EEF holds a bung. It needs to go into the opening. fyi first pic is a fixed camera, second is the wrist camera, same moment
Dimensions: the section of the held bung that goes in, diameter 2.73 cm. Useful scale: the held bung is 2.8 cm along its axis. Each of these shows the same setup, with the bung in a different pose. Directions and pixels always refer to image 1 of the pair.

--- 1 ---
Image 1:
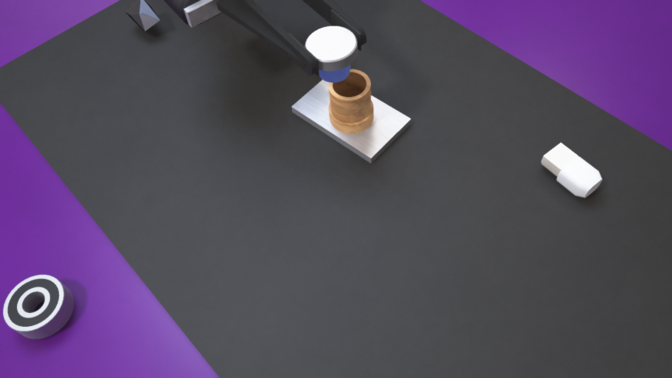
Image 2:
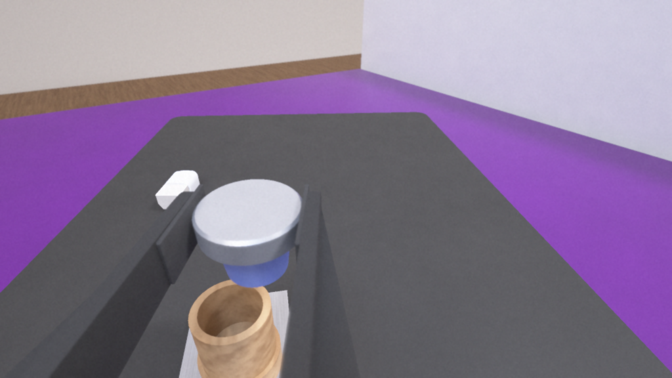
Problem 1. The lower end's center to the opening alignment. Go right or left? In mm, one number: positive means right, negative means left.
11

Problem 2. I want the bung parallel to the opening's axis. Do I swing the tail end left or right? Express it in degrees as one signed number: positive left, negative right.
-2

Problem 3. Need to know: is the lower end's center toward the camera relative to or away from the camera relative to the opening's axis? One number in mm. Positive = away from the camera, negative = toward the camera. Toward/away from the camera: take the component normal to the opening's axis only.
-9
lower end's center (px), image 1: (334, 71)
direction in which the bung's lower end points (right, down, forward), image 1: [0.09, 0.56, 0.82]

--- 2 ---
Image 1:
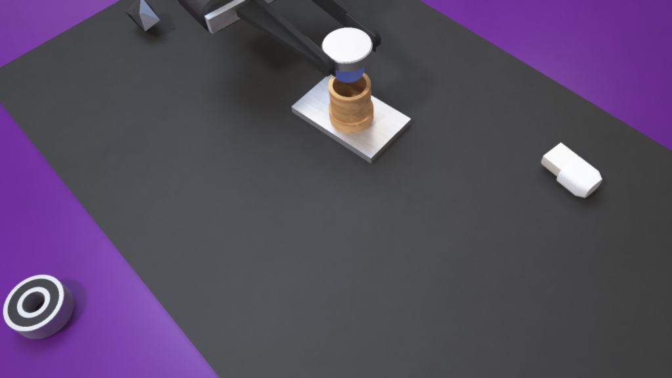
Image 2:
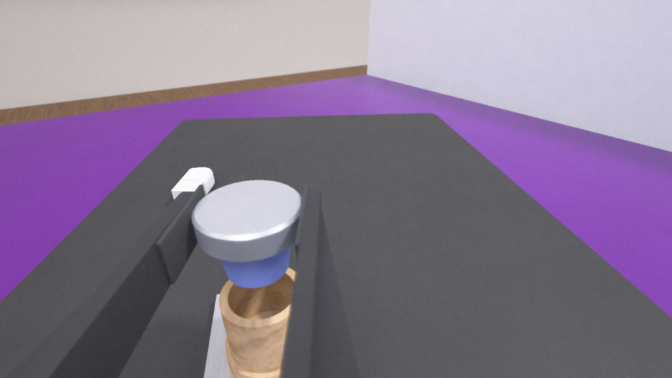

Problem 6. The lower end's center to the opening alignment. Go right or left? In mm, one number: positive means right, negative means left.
0

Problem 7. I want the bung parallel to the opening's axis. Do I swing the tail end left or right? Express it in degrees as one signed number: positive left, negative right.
0

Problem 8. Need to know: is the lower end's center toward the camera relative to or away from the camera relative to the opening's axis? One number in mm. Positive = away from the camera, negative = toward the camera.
0
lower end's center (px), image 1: (348, 71)
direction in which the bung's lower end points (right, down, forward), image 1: [0.06, 0.55, 0.83]

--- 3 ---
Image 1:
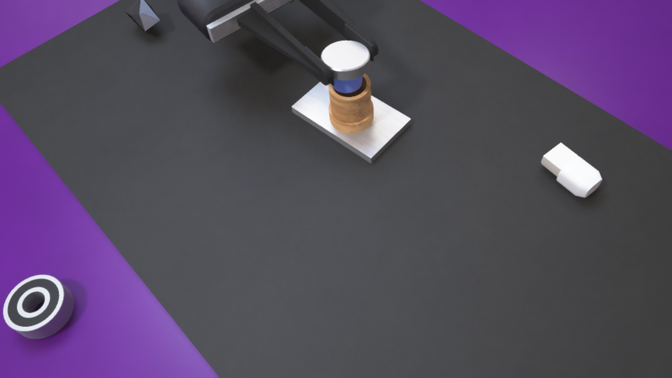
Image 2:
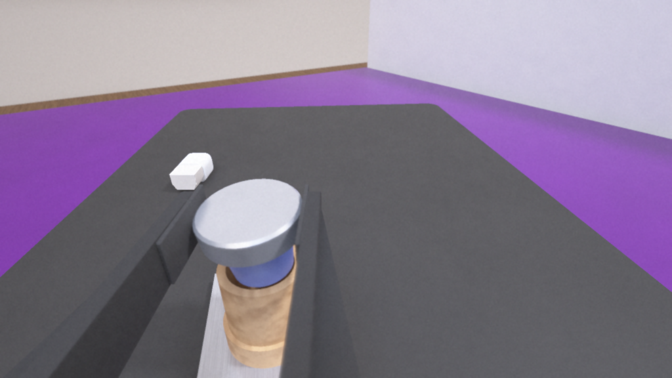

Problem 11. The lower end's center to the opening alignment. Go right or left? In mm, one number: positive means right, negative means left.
2

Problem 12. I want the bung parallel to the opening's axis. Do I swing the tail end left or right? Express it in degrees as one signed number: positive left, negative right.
0

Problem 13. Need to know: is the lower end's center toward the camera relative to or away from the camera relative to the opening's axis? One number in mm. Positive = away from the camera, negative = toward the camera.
0
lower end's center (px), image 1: (347, 83)
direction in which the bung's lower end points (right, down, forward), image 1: [0.06, 0.64, 0.76]
